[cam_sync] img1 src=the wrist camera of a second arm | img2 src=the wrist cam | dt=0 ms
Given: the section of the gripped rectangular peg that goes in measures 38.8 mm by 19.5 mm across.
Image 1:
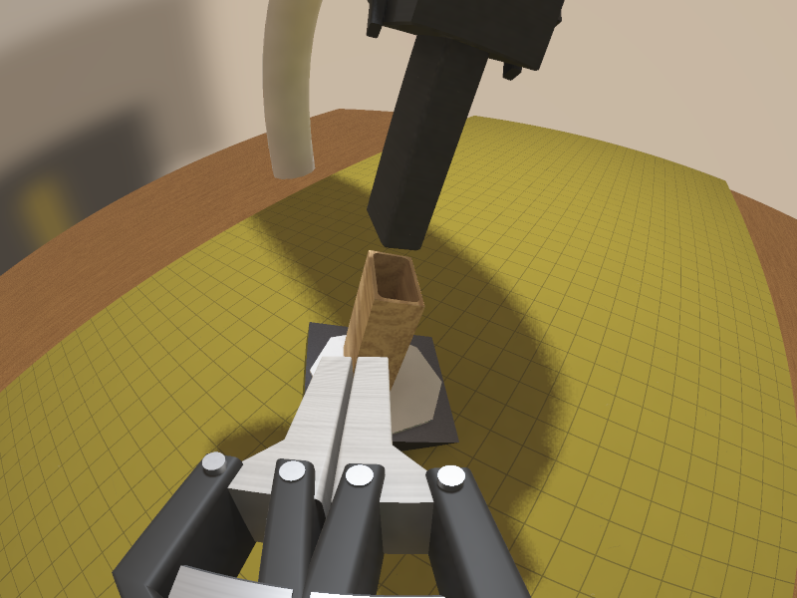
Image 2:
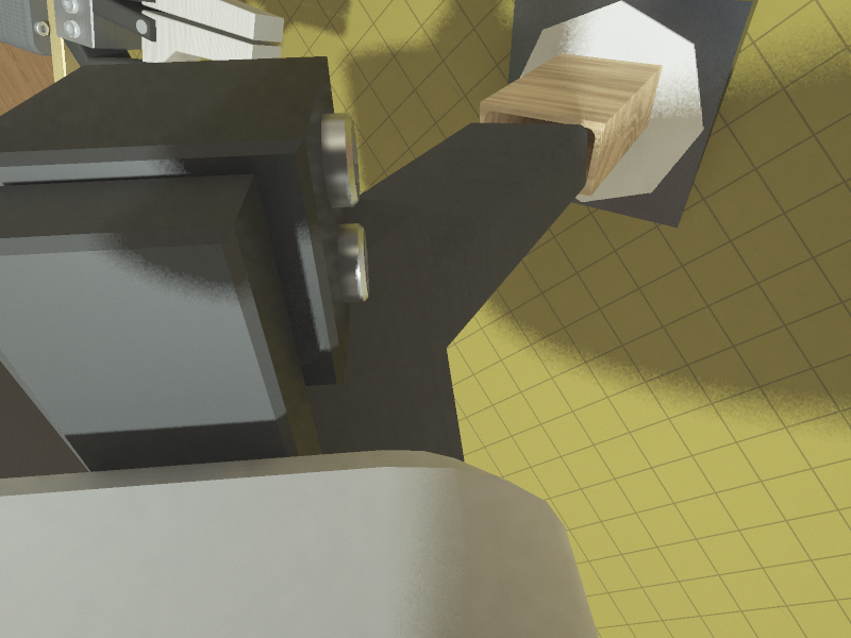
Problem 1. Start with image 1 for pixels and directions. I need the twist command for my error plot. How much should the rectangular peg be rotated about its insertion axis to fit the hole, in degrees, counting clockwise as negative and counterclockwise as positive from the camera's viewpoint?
-9°
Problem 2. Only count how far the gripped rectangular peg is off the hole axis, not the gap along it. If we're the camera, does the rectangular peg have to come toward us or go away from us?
toward us
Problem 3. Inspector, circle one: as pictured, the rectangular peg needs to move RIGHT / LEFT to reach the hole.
Right
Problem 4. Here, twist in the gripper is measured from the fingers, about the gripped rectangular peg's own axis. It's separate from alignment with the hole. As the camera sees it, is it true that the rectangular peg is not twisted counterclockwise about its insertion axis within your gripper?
No
